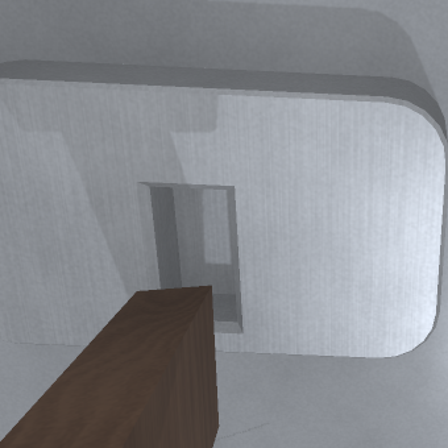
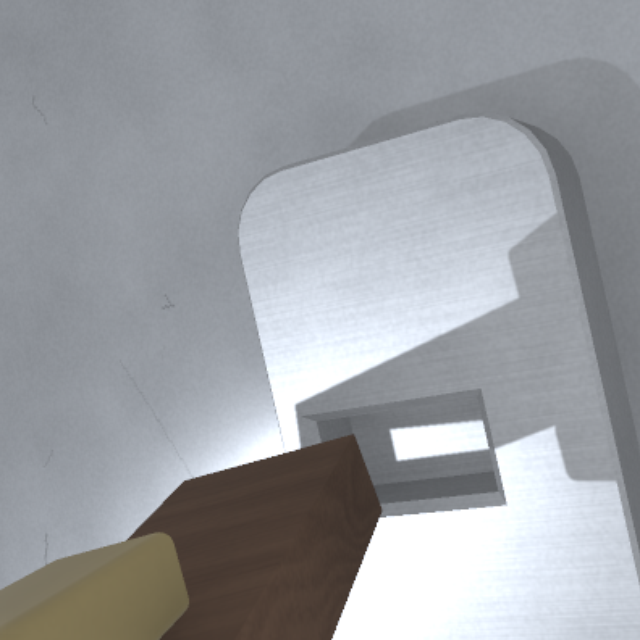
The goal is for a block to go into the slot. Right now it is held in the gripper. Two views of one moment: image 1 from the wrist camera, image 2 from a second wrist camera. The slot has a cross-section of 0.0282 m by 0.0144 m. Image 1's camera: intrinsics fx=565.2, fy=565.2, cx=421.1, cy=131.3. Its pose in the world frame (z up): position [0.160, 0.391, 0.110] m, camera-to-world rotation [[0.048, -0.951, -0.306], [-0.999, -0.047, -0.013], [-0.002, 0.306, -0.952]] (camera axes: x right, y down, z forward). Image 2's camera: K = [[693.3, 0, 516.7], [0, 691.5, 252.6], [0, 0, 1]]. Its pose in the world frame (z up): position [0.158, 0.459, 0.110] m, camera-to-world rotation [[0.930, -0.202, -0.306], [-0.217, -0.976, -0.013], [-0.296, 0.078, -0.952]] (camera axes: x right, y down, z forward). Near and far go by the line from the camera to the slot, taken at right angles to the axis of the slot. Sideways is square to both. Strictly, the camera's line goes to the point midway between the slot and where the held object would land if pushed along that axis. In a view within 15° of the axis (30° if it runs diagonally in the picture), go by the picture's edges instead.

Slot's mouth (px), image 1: (192, 261)
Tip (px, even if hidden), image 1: (180, 357)
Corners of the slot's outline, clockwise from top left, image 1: (145, 189), (226, 193), (234, 326), (160, 323)
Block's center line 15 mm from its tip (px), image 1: (156, 403)
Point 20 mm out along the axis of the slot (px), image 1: (141, 330)
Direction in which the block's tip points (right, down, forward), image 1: [-0.18, -0.07, 0.98]
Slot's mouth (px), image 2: (399, 458)
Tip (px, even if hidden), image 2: (285, 492)
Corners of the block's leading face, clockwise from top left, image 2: (195, 481), (351, 438), (375, 503), (221, 544)
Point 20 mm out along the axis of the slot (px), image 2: (325, 516)
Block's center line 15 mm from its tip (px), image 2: (243, 555)
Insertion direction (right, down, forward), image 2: [0.30, -0.08, 0.95]
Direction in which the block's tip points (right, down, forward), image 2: [0.03, -0.19, 0.98]
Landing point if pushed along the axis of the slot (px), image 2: (319, 469)
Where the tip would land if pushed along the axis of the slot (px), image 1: (198, 326)

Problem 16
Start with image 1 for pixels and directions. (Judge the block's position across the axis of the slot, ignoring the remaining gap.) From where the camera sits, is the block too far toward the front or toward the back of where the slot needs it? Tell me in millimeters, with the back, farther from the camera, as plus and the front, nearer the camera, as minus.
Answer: +12 mm

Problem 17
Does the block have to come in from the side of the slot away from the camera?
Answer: Yes

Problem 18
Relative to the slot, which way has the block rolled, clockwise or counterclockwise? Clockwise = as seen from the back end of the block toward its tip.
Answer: Counterclockwise

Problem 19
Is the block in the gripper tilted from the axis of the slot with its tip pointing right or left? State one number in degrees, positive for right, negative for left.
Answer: -1

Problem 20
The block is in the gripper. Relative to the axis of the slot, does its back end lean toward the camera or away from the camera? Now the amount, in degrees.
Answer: 17° toward

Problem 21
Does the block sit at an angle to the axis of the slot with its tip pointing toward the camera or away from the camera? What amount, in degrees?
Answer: 17° away
